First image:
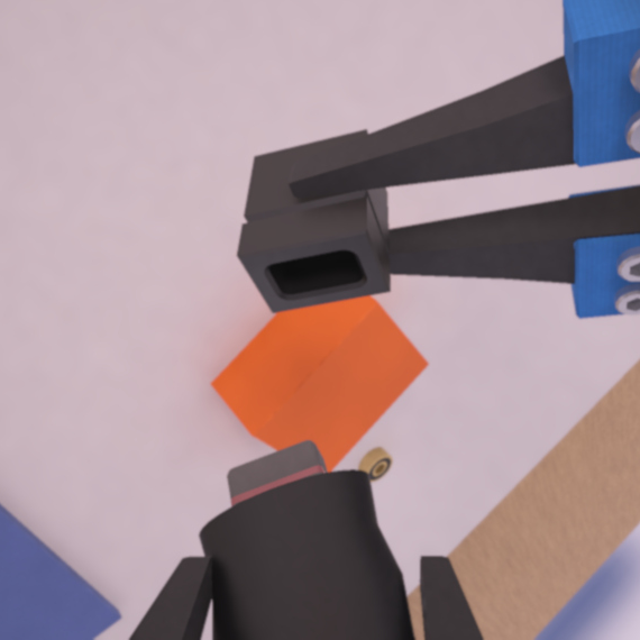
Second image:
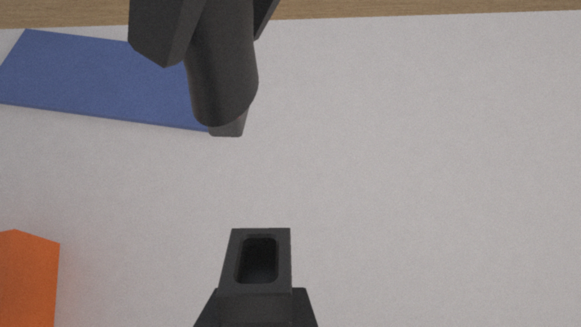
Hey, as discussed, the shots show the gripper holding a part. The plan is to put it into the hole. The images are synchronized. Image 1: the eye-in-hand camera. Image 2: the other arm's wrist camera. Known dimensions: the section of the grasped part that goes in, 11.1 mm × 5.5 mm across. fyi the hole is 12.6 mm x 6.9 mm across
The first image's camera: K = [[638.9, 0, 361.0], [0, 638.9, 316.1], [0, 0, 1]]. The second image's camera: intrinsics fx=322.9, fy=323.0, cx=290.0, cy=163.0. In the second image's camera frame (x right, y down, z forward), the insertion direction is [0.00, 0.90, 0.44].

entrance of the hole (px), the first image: (316, 276)
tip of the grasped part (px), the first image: (275, 464)
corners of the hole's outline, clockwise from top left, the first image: (265, 268), (351, 250), (365, 284), (283, 299)
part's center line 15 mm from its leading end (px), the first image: (303, 584)
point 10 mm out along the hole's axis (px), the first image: (312, 332)
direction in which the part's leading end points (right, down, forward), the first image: [-0.28, -0.70, 0.66]
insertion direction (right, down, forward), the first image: [0.00, -0.78, 0.63]
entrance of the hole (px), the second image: (257, 256)
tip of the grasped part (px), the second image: (231, 117)
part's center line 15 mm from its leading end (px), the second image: (218, 29)
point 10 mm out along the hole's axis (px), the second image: (255, 213)
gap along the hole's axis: 26.3 mm
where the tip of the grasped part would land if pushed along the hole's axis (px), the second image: (241, 239)
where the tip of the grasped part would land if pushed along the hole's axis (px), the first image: (291, 299)
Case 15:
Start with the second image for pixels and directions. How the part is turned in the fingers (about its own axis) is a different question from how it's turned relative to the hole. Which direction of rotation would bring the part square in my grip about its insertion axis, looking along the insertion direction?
Clockwise
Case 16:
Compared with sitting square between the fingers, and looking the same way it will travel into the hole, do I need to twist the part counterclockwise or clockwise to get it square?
clockwise
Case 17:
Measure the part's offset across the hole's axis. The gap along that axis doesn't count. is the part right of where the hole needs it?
no
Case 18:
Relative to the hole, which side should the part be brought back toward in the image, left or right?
Right
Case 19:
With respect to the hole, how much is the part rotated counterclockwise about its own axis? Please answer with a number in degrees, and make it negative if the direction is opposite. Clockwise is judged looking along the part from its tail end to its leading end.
-4
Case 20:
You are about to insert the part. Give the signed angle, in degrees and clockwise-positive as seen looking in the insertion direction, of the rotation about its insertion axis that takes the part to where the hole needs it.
-4°
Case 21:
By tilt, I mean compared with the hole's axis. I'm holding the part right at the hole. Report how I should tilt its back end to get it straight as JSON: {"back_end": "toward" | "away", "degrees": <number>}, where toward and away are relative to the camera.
{"back_end": "away", "degrees": 17}
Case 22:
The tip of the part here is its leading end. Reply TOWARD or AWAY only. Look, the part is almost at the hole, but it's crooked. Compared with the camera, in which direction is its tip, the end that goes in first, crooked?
AWAY
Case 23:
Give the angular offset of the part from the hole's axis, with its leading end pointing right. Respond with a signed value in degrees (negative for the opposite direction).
3
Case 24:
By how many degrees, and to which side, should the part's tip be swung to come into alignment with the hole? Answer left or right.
3 degrees, left
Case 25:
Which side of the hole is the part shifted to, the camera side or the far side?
The far side, 5.6 mm.
